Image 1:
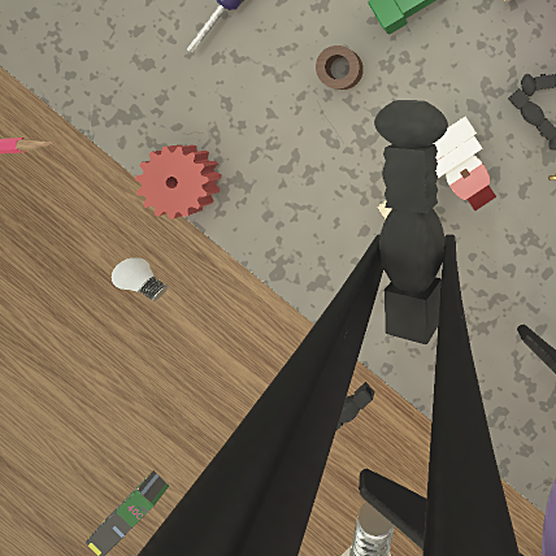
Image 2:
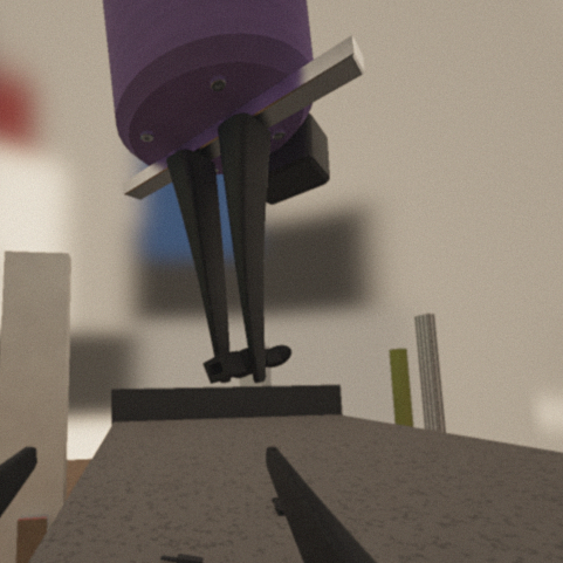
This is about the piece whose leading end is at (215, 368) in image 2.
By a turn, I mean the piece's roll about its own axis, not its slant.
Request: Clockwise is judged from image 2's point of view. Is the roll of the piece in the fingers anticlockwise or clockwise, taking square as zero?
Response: anticlockwise
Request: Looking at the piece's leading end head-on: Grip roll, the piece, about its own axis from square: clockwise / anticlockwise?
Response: anticlockwise
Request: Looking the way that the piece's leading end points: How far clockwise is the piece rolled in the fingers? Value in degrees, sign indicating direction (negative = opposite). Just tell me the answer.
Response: 20
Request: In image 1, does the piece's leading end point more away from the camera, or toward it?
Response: away
